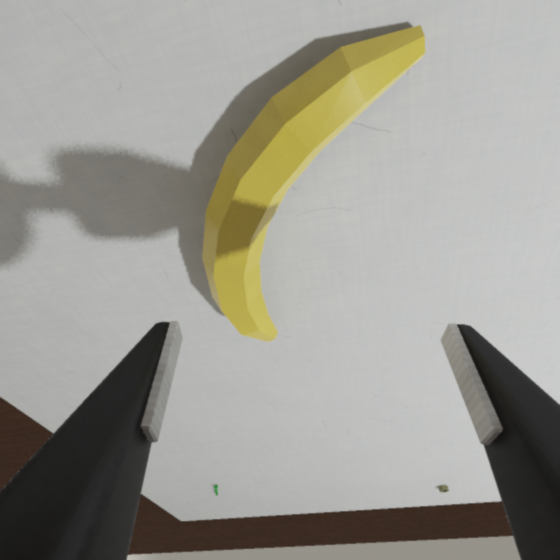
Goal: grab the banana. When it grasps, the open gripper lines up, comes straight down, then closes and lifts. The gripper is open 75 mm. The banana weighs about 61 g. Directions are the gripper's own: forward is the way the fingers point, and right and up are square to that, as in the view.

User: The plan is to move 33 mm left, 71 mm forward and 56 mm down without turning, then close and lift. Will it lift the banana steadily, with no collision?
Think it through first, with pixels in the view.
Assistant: Open fingertips: (164, 290) and (306, 291)
Their height above the table: 6 mm
Way in: clear.
The fingers overlap it by 16 mm from their tips.
Width at the pads: 26 mm
Once gripped, the pads press on it about 5° from head-on.
Weight: about 61 g
Center of mass: (259, 223), 47 mm horizontally from the middle of where it's gripped
The pads can hold that.
Answer: Yes
